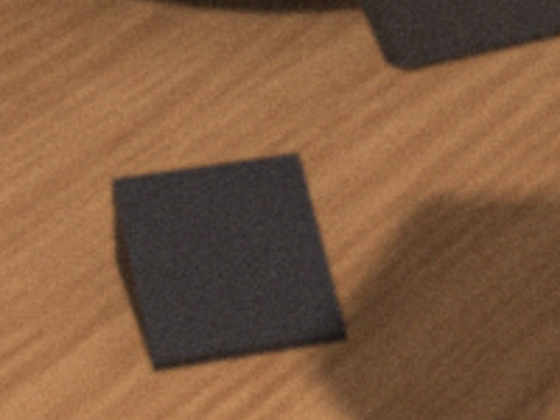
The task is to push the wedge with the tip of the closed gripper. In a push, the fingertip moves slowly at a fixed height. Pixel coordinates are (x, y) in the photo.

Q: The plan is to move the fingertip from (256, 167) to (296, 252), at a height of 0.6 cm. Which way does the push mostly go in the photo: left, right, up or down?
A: down

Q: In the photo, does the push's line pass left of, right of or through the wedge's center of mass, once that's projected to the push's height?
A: Right of it

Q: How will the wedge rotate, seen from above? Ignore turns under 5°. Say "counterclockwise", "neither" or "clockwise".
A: clockwise
